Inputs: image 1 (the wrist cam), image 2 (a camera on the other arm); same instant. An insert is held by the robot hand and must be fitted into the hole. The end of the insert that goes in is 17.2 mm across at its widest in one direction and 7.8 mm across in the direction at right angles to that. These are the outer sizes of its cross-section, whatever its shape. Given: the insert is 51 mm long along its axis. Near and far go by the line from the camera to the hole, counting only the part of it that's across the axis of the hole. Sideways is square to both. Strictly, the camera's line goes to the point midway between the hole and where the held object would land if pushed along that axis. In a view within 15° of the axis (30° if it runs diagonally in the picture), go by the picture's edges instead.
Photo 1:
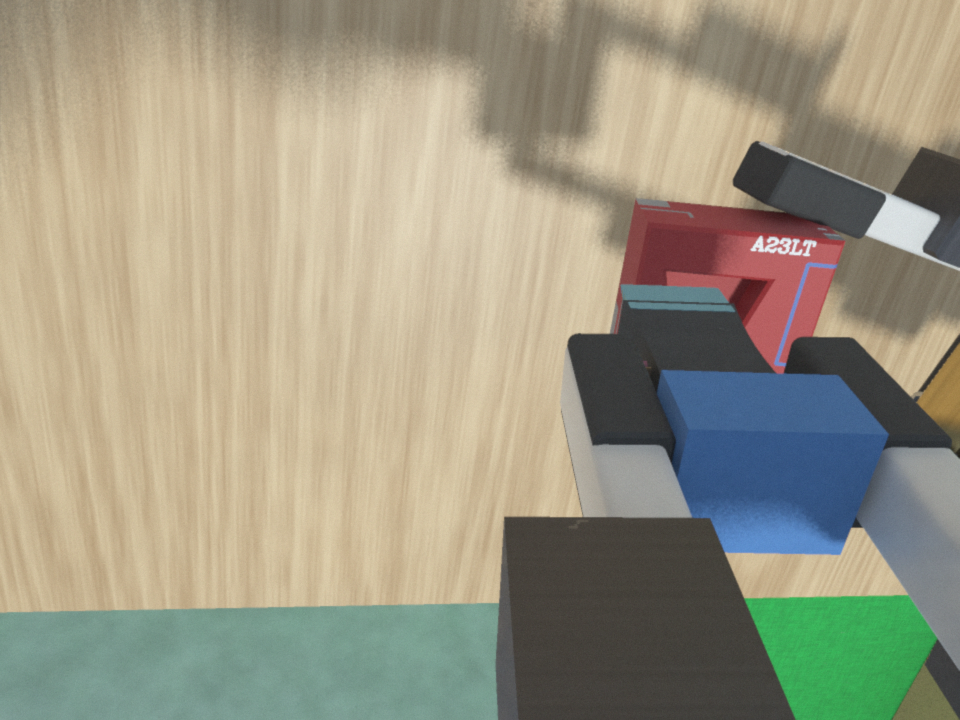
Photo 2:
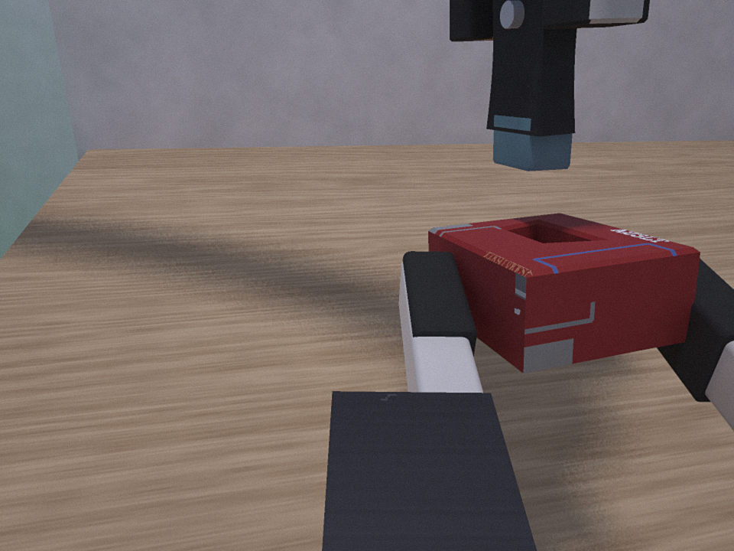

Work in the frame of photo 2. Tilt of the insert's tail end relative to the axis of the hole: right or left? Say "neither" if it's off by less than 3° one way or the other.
neither

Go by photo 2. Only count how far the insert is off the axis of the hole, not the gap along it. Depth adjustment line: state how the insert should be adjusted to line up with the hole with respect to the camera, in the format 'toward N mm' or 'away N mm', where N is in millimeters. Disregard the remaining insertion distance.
toward 11.6 mm

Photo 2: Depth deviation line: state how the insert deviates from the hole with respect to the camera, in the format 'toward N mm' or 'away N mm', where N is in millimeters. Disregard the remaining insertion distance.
away 11.6 mm

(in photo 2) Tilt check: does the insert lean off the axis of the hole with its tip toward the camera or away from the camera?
Away

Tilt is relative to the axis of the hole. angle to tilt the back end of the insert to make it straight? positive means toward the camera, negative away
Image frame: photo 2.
-3°
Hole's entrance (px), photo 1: [712, 300]
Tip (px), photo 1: [664, 305]
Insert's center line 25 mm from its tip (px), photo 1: [705, 379]
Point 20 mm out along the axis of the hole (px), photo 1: [740, 349]
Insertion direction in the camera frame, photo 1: [0.04, -0.48, 0.87]
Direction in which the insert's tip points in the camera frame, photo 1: [-0.02, -0.50, 0.86]
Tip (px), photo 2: [526, 165]
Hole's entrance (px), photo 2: [545, 231]
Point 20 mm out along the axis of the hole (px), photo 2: [549, 121]
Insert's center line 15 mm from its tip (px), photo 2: [529, 87]
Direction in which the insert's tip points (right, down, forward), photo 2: [0.05, 0.94, 0.34]
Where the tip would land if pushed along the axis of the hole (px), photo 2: [524, 219]
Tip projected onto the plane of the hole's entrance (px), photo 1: [653, 280]
